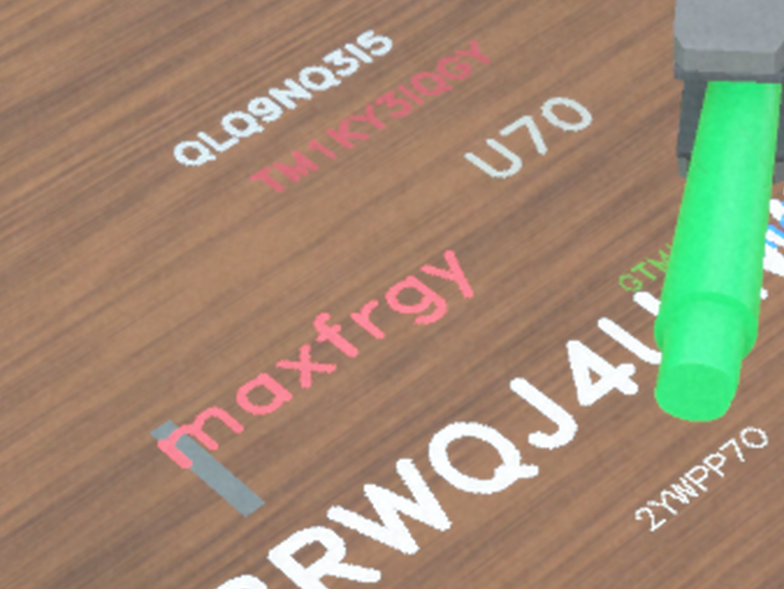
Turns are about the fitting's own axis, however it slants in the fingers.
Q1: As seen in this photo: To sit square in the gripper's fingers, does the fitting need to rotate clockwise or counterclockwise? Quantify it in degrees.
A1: Counterclockwise, 14 degrees

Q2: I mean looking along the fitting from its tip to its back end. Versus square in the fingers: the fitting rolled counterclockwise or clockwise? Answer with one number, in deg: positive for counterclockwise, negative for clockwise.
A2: -14

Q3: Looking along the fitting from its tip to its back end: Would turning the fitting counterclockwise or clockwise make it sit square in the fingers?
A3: Counterclockwise
